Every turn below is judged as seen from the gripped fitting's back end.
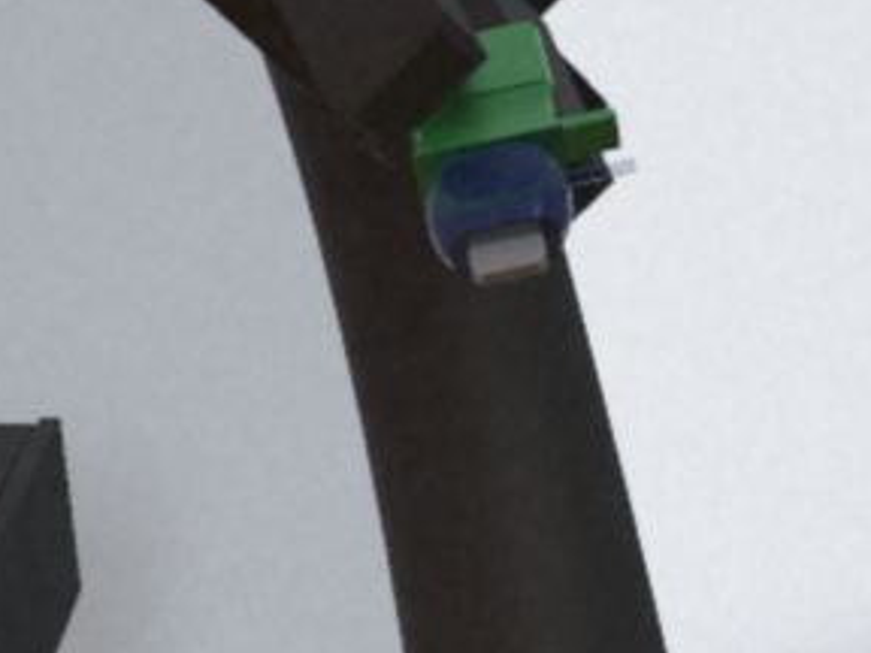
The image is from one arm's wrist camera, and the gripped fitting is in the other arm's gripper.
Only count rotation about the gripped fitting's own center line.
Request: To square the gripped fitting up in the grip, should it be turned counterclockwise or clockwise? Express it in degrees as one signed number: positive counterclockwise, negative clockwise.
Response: -32
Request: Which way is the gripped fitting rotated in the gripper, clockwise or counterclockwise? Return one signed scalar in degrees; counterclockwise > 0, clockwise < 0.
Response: 32
